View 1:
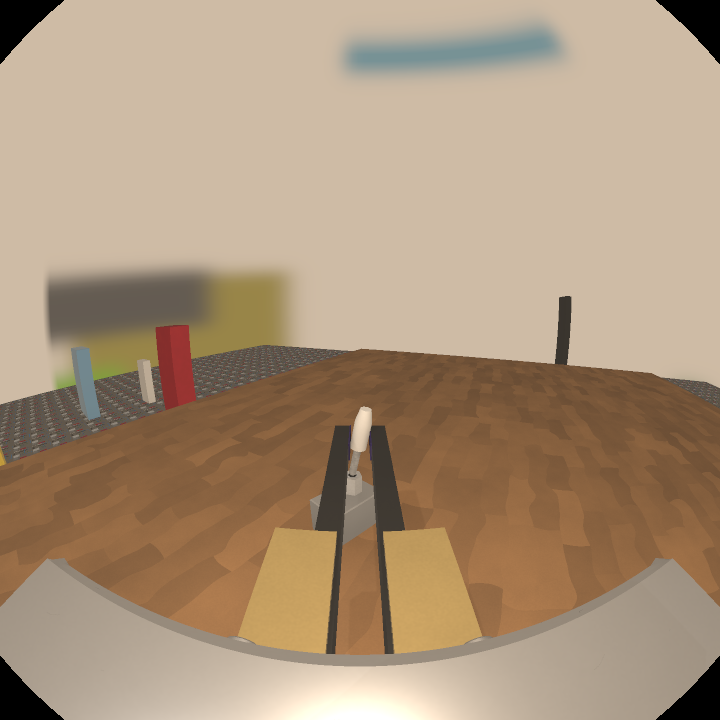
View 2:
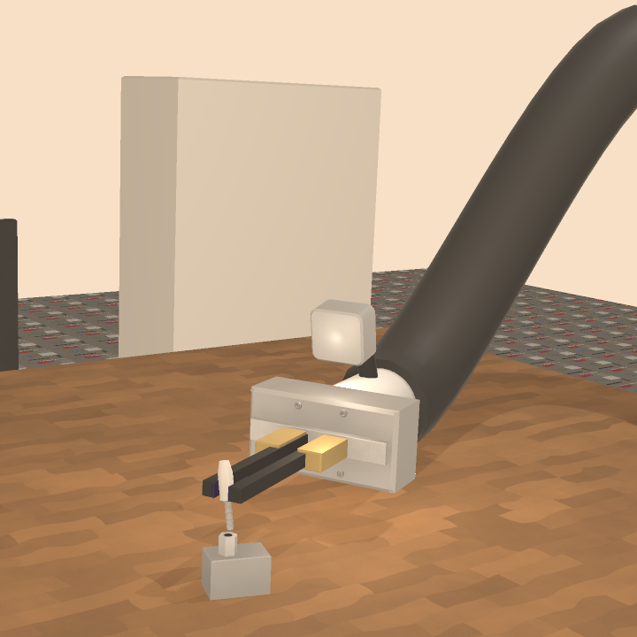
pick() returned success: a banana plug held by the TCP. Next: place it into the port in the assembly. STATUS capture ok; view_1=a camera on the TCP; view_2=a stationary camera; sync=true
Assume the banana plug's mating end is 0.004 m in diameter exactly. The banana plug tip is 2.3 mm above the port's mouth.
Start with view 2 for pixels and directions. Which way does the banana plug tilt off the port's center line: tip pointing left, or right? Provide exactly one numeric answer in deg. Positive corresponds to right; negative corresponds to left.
7
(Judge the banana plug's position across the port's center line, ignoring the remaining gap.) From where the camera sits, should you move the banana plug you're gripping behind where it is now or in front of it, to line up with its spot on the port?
In front
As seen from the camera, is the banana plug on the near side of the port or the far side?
far
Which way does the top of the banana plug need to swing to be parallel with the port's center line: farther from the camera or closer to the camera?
closer
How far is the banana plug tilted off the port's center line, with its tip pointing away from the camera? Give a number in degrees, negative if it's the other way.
-9
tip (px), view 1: (352, 473)
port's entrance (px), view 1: (352, 474)
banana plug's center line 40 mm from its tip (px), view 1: (365, 410)
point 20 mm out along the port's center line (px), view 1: (351, 444)
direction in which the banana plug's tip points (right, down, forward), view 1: [-0.18, 0.95, 0.25]
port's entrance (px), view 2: (228, 535)
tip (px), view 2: (230, 530)
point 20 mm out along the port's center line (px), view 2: (229, 502)
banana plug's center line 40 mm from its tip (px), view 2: (224, 461)
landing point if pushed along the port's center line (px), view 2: (230, 533)
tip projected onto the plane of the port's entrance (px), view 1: (352, 477)
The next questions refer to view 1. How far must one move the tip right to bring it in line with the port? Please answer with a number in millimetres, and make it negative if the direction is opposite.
0
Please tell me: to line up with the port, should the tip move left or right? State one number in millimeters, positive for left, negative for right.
0
